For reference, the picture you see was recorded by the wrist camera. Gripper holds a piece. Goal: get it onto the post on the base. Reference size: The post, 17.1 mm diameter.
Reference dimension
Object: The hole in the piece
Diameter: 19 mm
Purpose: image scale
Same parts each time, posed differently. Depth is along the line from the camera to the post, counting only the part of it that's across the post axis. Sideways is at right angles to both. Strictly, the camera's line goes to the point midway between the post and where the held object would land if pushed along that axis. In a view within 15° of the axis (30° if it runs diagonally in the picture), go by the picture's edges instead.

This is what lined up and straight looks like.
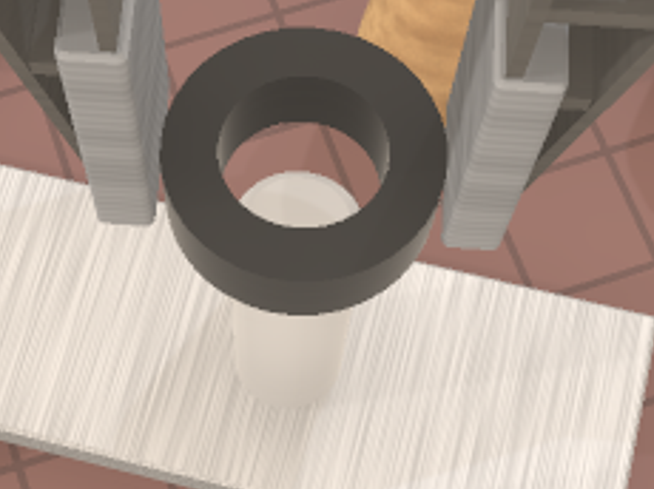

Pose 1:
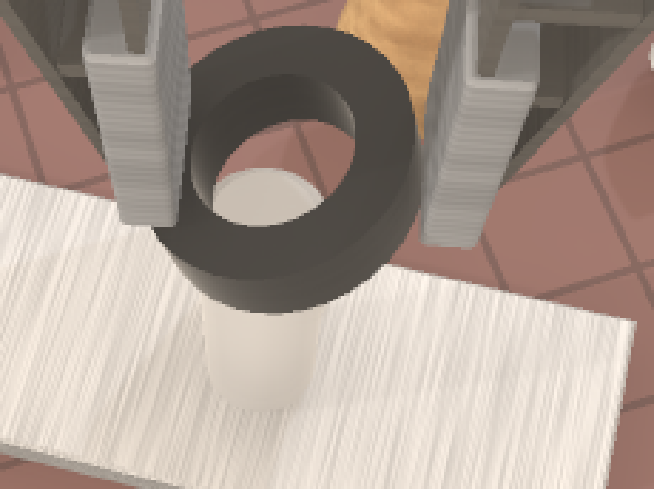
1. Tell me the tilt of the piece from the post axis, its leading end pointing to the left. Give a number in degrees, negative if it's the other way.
-15.6
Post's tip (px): (263, 219)
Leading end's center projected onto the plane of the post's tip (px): (288, 214)
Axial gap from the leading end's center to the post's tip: 5.0 mm

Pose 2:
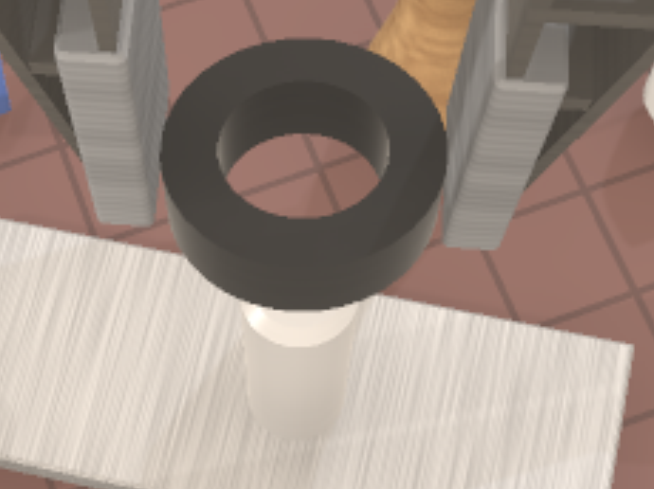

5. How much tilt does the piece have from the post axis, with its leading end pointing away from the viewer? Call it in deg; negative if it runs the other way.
-7.6
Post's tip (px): (299, 285)
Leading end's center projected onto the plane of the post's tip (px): (299, 296)
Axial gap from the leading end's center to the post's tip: 25.4 mm

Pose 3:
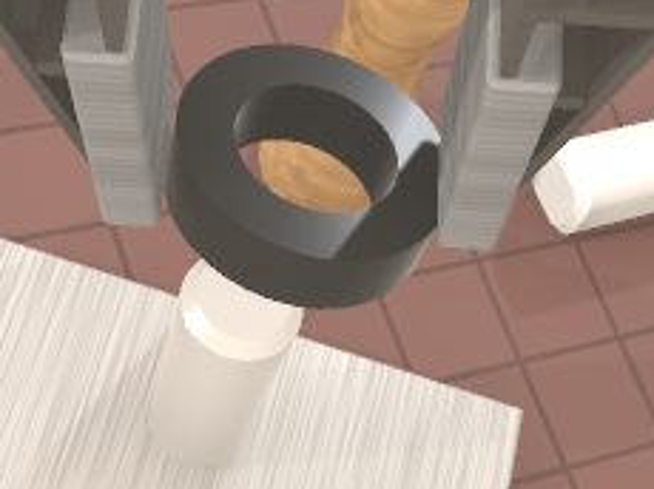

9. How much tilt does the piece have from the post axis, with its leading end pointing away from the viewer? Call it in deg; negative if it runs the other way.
-9.1
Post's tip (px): (244, 296)
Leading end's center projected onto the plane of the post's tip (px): (259, 295)
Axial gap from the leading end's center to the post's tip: 21.7 mm

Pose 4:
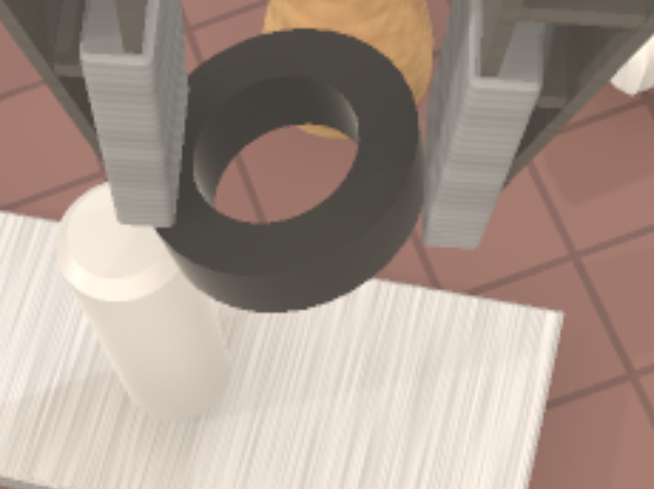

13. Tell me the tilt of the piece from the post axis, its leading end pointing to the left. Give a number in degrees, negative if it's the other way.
-8.2

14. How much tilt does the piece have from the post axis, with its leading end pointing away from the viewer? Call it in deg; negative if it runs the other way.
-4.4
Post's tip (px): (118, 230)
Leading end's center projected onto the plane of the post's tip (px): (293, 210)
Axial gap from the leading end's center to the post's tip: 3.8 mm

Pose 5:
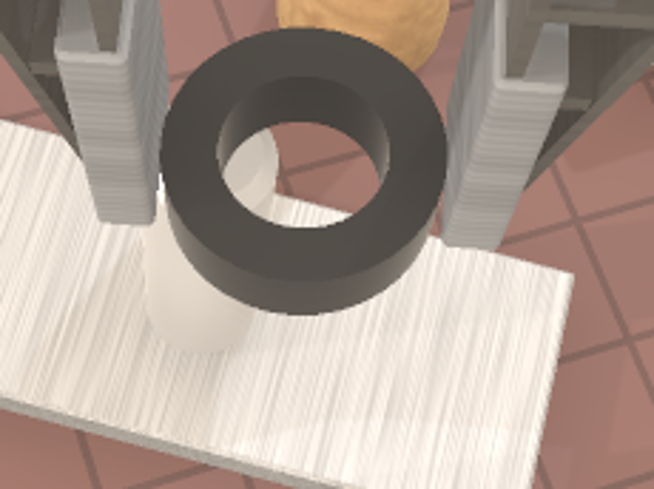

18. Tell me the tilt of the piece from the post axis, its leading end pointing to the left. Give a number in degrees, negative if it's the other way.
-3.9

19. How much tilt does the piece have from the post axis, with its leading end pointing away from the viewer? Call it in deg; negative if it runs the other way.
-0.1
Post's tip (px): (208, 148)
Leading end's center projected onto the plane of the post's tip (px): (299, 198)
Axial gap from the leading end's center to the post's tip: 1.2 mm

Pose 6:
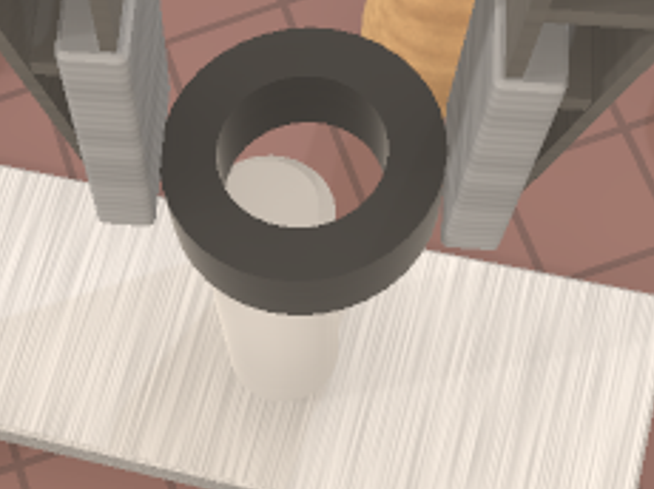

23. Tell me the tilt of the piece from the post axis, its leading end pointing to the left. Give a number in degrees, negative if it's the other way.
0.0

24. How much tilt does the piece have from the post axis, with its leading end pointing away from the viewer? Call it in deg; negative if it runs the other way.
0.0
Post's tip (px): (264, 208)
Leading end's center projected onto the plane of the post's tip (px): (305, 206)
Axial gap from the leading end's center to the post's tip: 3.0 mm

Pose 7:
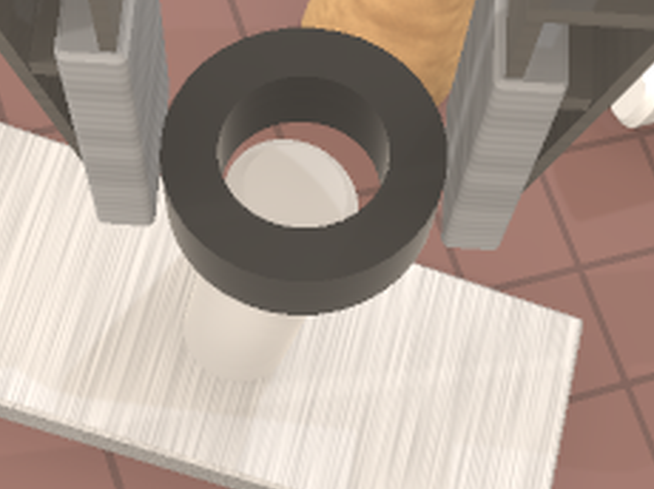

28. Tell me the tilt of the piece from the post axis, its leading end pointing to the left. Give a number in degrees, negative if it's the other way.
-10.3
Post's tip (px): (295, 192)
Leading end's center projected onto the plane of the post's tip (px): (292, 211)
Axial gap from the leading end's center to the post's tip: 4.4 mm
